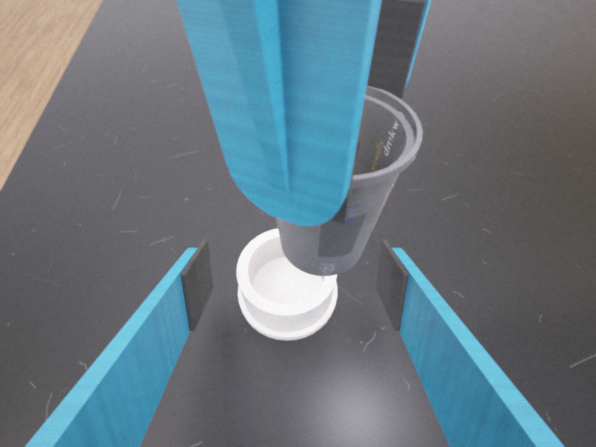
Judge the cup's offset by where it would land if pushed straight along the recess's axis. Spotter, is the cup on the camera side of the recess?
Yes
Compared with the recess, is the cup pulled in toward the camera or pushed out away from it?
Pulled in
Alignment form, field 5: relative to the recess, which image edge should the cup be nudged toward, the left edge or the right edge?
Left edge
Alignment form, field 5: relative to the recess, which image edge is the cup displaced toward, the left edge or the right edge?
Right edge
